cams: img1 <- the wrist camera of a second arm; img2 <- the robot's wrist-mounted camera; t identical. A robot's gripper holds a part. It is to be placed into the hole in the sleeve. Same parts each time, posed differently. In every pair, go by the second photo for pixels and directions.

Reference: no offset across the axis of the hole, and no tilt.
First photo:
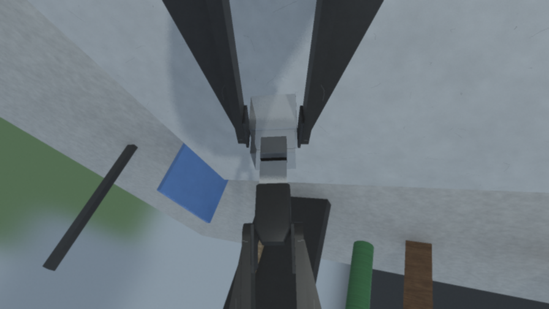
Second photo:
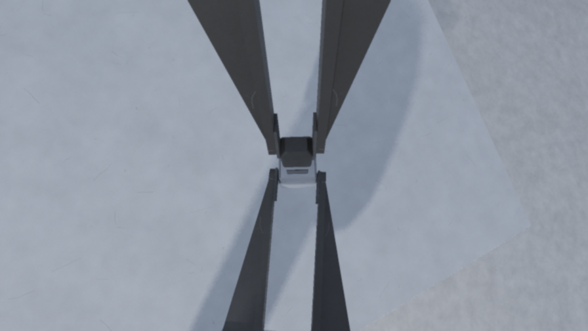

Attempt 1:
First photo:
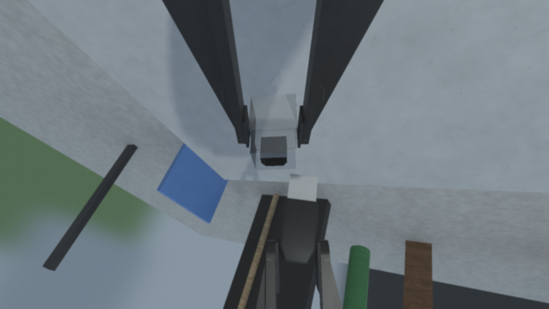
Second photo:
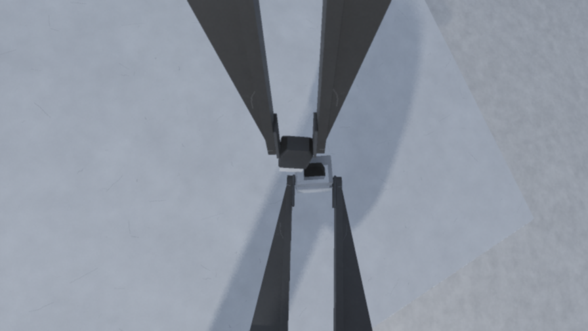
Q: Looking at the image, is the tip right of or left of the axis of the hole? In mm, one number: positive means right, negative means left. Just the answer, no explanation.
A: -15.8

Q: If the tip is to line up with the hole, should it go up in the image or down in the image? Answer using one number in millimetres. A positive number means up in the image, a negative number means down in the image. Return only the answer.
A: -1.2
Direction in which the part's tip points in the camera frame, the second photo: [-0.10, 0.25, 0.96]

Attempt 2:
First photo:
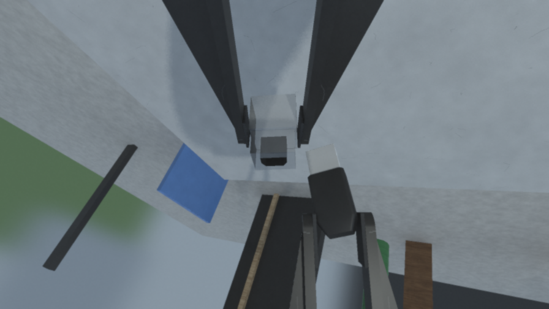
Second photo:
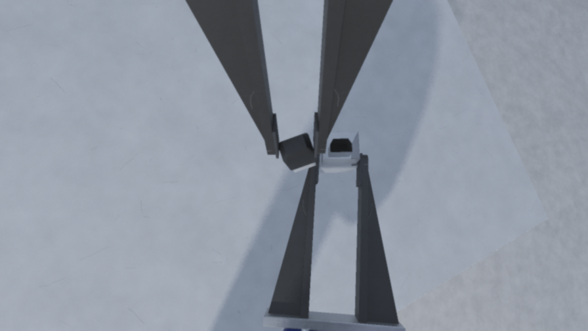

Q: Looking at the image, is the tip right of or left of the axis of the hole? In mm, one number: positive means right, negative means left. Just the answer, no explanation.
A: -25.2

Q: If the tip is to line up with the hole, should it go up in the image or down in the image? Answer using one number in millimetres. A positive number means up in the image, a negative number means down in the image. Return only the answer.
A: 11.8
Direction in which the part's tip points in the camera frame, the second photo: [0.14, 0.20, 0.97]

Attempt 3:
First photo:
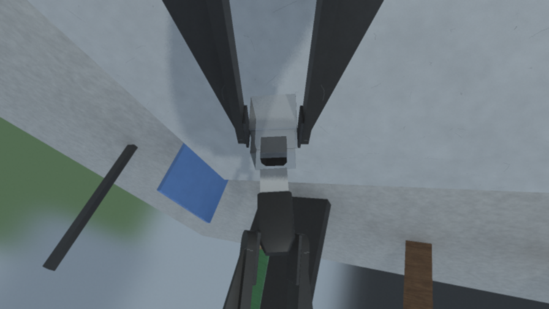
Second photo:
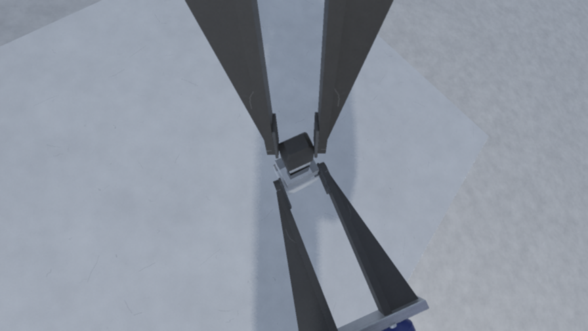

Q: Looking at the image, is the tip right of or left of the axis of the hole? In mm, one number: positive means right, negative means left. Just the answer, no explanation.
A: 0.0

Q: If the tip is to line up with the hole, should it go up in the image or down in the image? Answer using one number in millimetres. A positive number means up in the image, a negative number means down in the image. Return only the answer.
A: 0.0
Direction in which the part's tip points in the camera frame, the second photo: [0.03, 0.21, 0.98]

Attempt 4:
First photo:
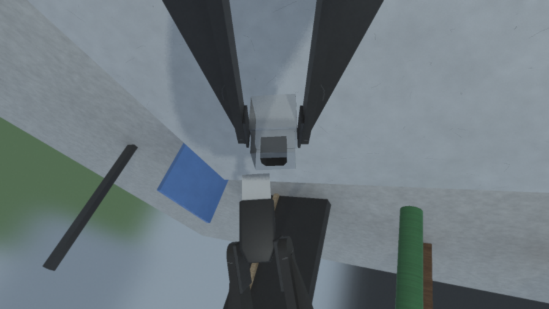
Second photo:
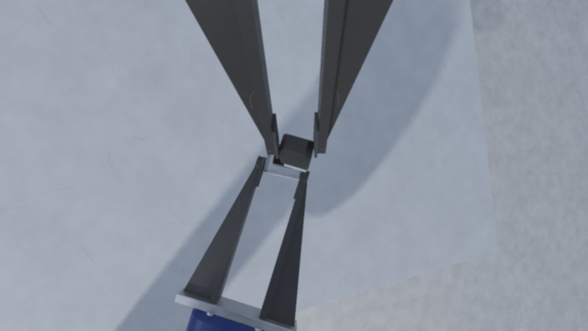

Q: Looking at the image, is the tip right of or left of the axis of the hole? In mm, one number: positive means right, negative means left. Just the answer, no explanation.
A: 8.7

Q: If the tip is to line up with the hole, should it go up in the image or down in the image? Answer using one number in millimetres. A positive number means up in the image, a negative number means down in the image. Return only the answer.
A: 3.6
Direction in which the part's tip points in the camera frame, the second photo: [0.03, 0.21, 0.98]
